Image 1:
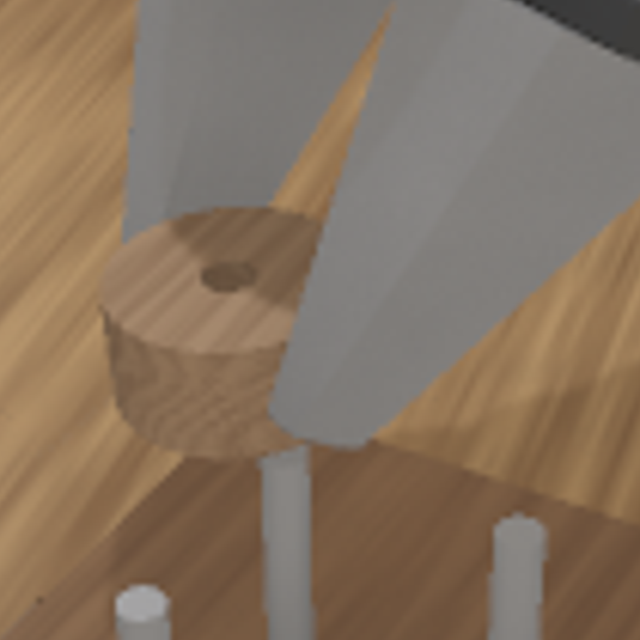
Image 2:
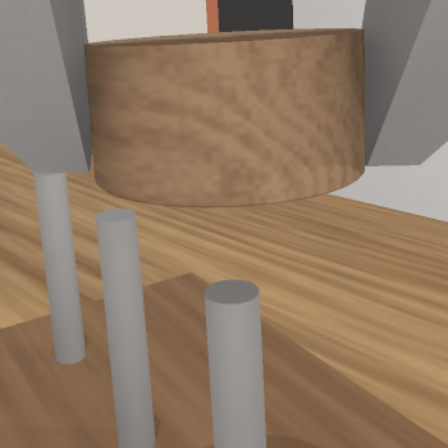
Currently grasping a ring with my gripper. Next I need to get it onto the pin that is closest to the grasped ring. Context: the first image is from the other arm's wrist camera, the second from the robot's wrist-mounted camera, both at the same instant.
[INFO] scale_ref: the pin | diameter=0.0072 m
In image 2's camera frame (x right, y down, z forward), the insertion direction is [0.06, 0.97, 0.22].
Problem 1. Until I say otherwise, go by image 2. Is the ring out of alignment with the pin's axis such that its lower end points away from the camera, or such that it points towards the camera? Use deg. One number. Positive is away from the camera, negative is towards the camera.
-2.2
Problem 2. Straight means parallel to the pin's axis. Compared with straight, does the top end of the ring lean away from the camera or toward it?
away
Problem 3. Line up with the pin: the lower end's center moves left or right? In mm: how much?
left, 0.5 mm
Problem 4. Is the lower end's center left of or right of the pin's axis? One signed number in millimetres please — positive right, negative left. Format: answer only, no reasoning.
0.5
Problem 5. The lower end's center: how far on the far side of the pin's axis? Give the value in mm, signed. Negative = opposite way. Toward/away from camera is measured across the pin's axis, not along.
6.5
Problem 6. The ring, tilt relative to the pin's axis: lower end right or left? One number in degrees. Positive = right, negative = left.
-0.4
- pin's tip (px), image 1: (284, 452)
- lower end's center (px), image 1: (239, 382)
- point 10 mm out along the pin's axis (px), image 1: (282, 397)
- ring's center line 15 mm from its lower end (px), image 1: (231, 294)
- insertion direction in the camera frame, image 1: [0.04, 0.75, 0.66]
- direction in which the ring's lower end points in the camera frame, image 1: [0.08, 0.74, 0.67]
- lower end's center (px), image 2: (228, 170)
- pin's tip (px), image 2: (231, 291)
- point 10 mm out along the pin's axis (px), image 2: (227, 218)
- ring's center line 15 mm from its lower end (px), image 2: (223, 58)
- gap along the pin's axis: 14.6 mm
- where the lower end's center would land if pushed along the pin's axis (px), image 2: (234, 270)
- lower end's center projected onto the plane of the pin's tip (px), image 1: (243, 464)
